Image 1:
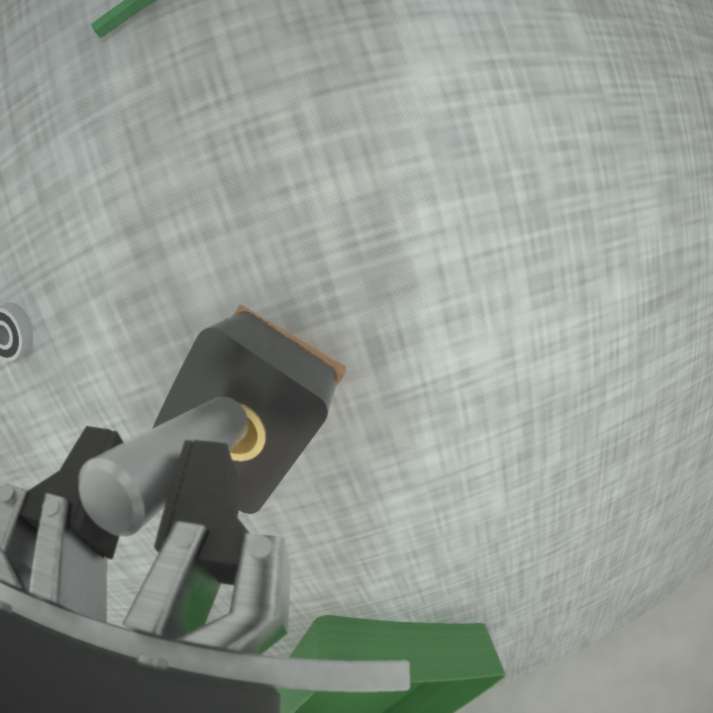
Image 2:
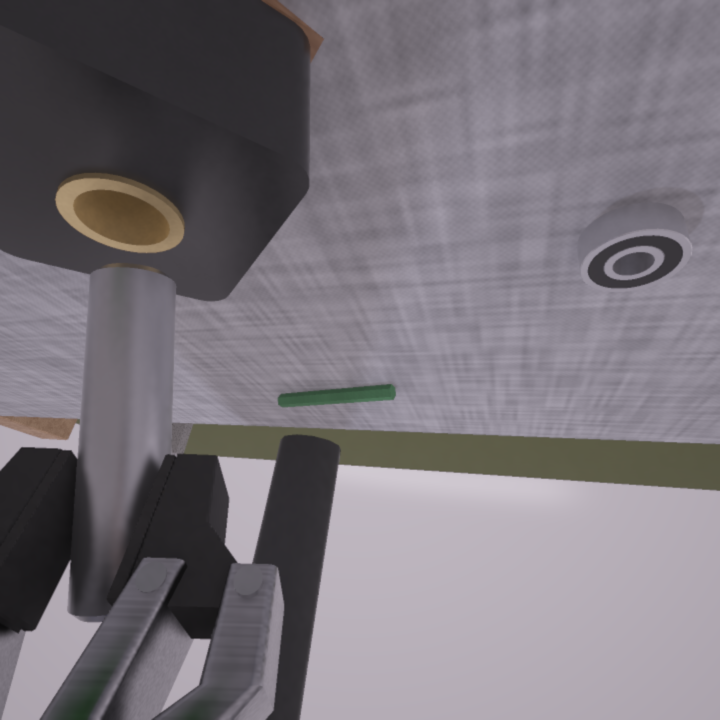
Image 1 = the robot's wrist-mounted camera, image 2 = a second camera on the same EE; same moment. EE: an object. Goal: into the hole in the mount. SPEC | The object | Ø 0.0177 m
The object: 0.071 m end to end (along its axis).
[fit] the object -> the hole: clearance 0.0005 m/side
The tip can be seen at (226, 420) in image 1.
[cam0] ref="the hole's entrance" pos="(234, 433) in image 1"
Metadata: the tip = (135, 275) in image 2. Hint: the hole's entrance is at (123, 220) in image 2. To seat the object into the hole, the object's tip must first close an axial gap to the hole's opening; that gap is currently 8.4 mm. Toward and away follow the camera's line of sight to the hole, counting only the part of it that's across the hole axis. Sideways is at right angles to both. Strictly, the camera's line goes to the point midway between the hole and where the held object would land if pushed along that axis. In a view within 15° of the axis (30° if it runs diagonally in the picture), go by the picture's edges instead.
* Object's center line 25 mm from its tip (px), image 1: (196, 439)
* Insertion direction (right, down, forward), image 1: [0.05, -0.26, 0.96]
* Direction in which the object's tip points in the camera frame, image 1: [0.06, -0.09, 0.99]
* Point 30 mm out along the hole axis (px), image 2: (99, 347)
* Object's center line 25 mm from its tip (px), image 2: (130, 381)
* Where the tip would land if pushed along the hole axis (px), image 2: (140, 245)
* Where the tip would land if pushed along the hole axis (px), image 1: (234, 411)
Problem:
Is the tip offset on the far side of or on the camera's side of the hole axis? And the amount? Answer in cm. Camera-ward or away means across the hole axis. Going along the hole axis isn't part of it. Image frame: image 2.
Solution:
Far side, 0.82 cm
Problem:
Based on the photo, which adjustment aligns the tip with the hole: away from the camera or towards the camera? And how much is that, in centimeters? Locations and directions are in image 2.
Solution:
Towards, 0.82 cm
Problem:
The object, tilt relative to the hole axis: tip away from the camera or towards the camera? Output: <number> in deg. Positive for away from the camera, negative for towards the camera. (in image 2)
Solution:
-8
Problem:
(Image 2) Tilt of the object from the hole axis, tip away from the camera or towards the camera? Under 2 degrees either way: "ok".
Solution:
Towards
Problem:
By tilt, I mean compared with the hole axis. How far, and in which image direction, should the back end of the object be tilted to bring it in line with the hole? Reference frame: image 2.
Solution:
6° to the left
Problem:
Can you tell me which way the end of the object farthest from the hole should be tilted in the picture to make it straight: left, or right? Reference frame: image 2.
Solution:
Left
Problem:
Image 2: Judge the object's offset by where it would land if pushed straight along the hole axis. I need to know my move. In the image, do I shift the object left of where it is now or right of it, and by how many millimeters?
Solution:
Left of it, 4.1 mm
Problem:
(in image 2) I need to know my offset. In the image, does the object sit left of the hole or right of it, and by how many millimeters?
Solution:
Right of it, 4.1 mm
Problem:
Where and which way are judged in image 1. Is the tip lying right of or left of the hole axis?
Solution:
Left
